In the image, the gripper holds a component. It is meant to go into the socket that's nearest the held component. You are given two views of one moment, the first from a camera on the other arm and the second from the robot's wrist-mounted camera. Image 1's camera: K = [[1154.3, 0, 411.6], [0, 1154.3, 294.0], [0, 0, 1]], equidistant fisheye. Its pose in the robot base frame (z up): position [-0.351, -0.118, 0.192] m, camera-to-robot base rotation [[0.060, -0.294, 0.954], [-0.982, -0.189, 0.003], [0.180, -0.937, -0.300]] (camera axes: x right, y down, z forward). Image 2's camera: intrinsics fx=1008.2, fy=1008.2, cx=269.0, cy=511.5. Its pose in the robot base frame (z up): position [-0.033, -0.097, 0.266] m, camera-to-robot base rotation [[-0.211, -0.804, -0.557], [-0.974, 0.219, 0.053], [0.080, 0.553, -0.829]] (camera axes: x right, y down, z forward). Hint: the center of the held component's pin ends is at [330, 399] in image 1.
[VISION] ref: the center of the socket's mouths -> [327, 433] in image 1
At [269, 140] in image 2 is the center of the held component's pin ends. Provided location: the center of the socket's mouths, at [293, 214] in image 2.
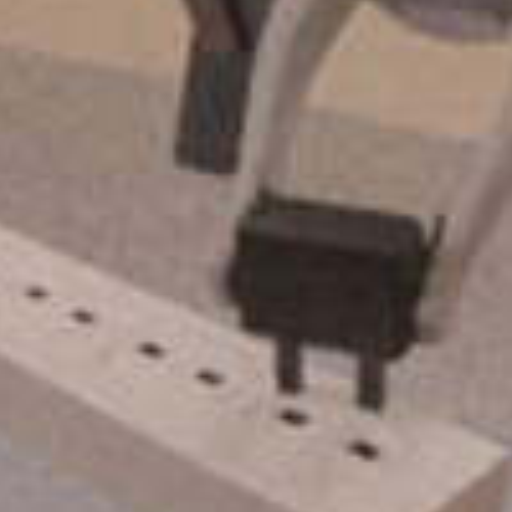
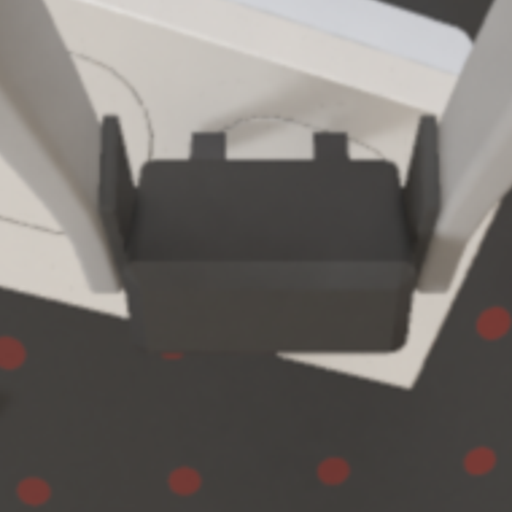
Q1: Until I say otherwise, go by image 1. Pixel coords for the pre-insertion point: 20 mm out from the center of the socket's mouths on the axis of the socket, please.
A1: [334, 361]

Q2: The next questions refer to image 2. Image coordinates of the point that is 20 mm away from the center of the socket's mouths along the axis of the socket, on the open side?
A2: [300, 261]

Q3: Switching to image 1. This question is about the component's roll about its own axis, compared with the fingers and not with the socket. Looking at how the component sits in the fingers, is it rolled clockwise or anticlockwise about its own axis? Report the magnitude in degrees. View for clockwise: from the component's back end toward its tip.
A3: 0°

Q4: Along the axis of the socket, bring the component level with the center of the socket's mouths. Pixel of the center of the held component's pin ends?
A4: [329, 402]

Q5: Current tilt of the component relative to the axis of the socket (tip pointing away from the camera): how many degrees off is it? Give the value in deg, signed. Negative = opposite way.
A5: 7

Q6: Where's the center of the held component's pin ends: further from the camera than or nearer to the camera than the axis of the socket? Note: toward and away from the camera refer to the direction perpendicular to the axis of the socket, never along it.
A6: further

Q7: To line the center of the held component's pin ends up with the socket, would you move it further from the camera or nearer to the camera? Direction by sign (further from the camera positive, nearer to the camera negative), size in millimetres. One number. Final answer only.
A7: -15.4

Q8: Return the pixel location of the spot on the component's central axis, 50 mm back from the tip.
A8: [328, 225]

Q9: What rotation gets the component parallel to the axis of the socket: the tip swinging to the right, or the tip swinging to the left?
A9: left

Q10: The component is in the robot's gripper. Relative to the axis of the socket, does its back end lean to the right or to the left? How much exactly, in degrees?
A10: left, 5°

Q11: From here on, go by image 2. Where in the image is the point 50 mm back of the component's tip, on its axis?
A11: [269, 309]

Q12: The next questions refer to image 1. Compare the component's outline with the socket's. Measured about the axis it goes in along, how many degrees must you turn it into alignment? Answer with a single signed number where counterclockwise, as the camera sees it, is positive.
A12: -18 degrees

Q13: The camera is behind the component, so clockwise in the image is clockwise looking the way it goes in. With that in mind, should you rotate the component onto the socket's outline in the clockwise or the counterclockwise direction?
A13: Rotate it in the clockwise direction.

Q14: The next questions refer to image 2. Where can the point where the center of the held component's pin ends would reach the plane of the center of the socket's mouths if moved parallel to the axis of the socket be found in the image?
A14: [269, 139]

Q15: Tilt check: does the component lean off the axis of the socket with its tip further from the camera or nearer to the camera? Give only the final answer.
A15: nearer
